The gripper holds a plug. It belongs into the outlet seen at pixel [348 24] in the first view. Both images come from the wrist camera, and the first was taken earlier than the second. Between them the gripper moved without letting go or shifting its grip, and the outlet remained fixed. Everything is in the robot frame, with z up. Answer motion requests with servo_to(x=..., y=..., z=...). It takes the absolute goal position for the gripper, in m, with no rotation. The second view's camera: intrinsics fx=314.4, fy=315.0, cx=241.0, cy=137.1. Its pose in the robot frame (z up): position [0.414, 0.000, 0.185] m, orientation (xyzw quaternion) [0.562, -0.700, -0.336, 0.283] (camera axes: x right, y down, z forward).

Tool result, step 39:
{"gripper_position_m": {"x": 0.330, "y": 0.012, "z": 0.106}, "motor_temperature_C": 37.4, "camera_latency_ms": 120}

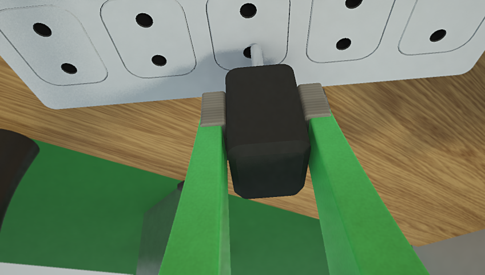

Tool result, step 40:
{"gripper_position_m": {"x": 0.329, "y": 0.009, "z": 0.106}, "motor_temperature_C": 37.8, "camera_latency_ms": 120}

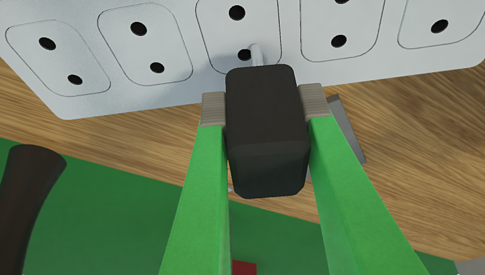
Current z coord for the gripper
0.106 m
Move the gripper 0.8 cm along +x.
servo_to(x=0.337, y=0.009, z=0.106)
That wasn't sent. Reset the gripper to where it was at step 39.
servo_to(x=0.330, y=0.012, z=0.106)
